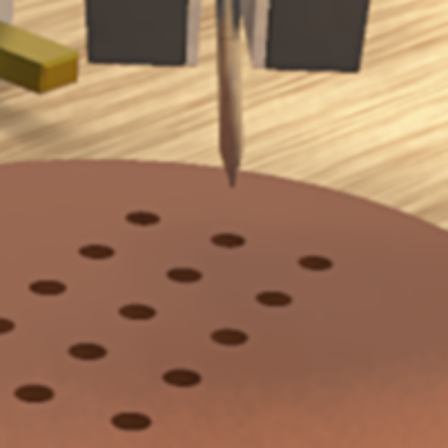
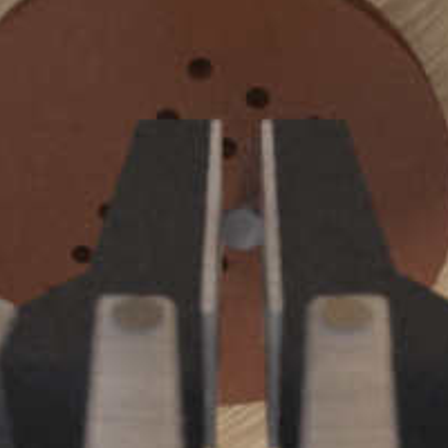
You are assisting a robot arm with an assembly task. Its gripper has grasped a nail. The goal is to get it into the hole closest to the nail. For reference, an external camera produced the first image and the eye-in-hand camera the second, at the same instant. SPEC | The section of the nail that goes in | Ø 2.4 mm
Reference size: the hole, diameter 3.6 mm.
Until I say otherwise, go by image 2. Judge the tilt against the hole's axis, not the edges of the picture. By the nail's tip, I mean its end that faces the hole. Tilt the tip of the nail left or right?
Left
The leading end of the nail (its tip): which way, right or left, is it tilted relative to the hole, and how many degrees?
Right, 4°
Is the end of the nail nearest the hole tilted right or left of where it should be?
right
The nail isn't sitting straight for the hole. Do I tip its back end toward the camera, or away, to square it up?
Away
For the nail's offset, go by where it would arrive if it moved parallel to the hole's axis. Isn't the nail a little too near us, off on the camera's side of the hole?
No
